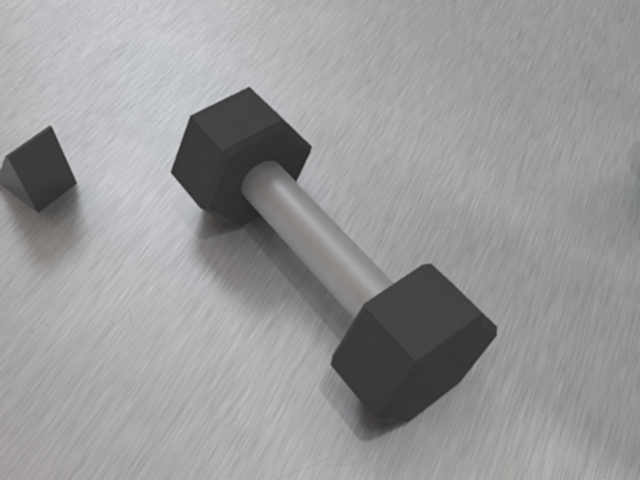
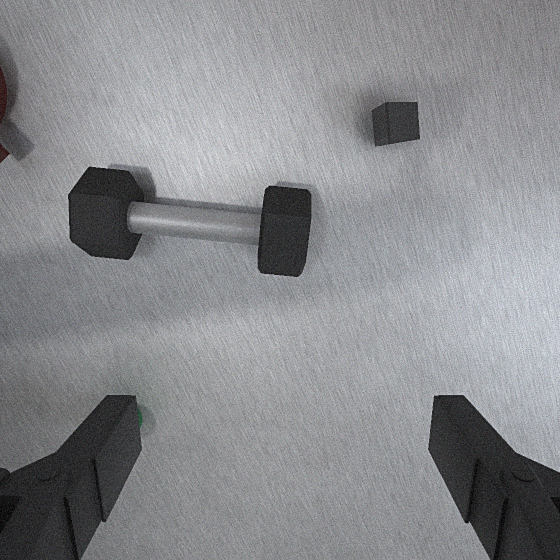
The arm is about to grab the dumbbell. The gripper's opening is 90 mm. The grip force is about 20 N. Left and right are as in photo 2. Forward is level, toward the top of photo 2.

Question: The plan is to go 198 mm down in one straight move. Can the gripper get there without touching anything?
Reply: Yes.
